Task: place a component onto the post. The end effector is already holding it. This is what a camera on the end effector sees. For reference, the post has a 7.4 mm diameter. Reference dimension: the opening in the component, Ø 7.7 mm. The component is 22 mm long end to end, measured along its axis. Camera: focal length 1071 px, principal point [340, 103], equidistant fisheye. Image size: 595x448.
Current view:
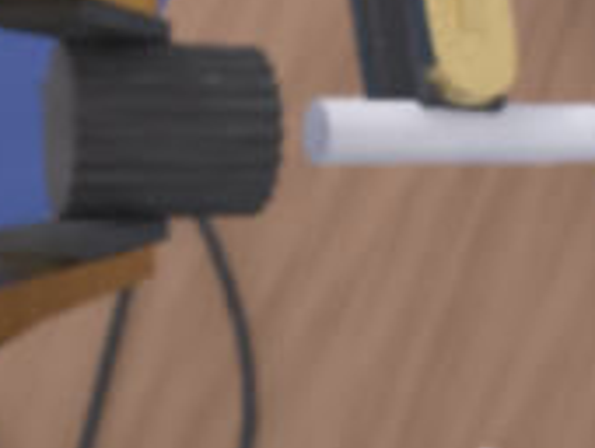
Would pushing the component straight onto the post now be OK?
Yes. It's lined up and straight, so guide it straight on.
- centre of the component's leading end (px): [251, 131]
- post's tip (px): [316, 131]
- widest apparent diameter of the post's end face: 64 px
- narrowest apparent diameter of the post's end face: 27 px
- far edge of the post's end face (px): [302, 131]
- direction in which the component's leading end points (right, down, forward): [0.90, 0.02, 0.44]
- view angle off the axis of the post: 65°
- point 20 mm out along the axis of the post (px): [146, 130]
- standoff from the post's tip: 8 mm
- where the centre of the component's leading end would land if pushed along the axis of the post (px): [316, 131]
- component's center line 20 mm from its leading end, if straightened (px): [75, 129]
